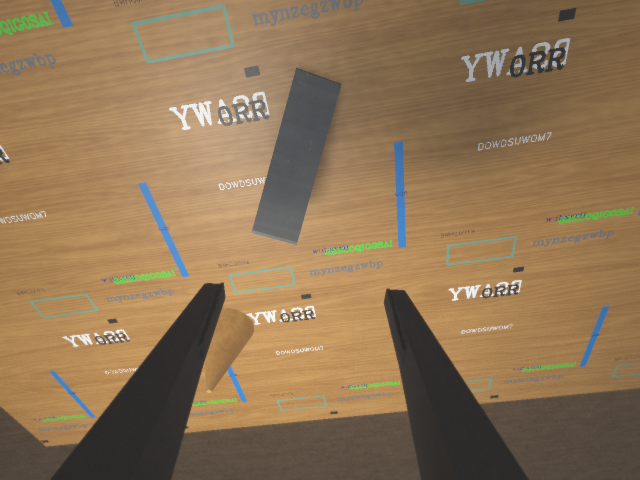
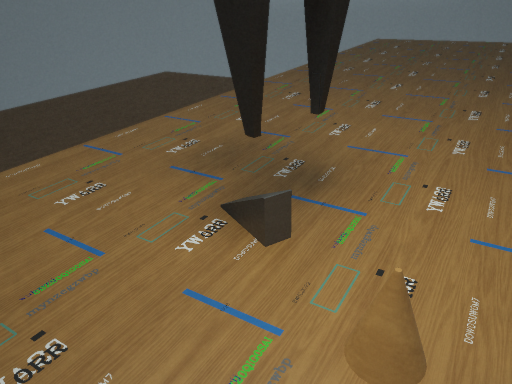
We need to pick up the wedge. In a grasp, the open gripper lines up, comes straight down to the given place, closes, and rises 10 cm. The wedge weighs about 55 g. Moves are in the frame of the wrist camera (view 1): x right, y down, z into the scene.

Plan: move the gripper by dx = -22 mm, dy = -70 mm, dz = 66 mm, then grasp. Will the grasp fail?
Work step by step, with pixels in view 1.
Open fingertips: (219, 165) and (332, 170)
Their height above the table: 8 mm
Way in: clear.
The fingers overlap it by 29 mm from their tips.
Width at the pads: 29 mm
Once gripped, the pads press on it about 10° from head-on.
Weight: about 55 g
Center of mass: (291, 173), 0 mm horizontally from the middle of where it's gripped
The pads can hold that.
Answer: No.
